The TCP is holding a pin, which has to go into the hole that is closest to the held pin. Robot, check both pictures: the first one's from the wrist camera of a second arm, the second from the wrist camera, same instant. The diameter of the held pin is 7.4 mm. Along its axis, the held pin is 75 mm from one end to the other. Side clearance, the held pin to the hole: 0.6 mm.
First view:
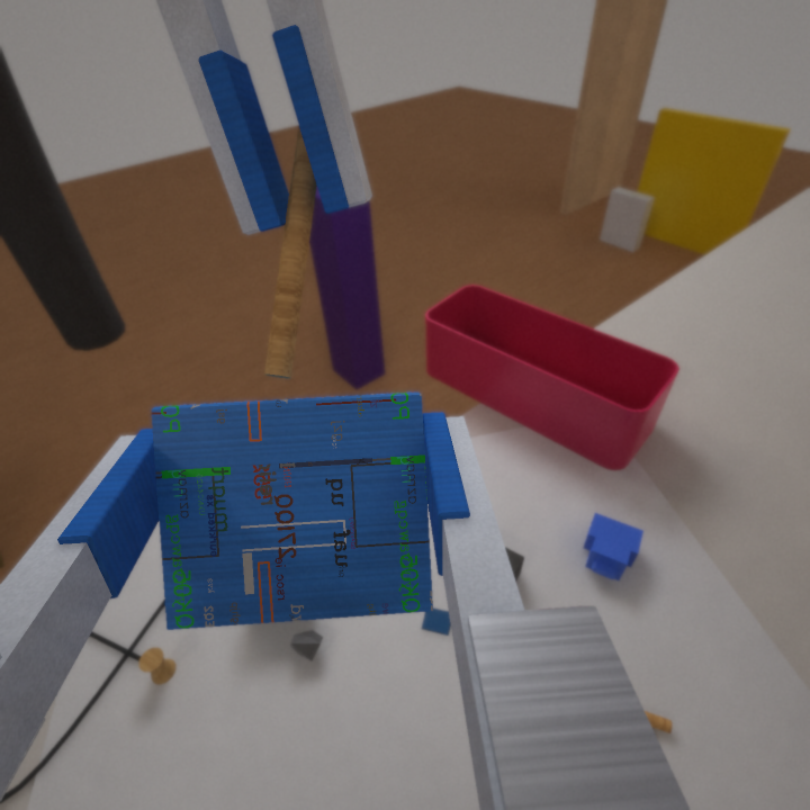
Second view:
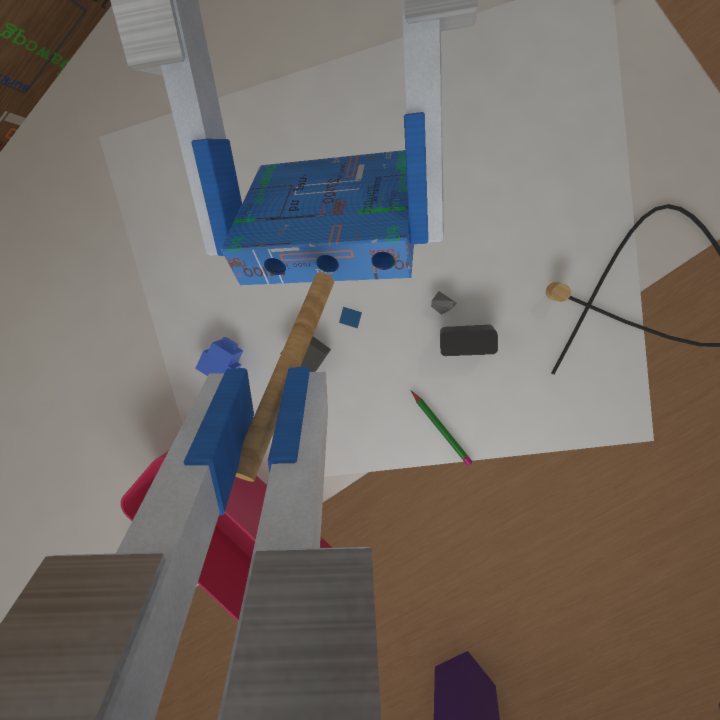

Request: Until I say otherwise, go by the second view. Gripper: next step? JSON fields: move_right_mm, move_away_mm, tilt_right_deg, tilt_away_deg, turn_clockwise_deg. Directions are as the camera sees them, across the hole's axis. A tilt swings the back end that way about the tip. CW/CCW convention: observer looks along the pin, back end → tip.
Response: {"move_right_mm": -0.3, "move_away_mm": -1.5, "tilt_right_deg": 7, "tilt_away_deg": -9, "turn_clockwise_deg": 0}
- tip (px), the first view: [277, 376]
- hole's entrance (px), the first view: [277, 399]
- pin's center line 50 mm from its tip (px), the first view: [301, 204]
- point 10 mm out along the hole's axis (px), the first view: [274, 363]
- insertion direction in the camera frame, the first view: [0.06, 1.00, 0.03]
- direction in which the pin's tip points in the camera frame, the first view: [-0.12, 0.99, -0.06]
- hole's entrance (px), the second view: [327, 263]
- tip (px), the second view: [324, 279]
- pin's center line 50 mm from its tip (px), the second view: [274, 399]
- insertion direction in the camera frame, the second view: [0.12, -0.80, 0.58]
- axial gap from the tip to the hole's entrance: 6.5 mm
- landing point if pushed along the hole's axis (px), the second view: [327, 267]
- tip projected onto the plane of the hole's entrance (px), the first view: [279, 399]
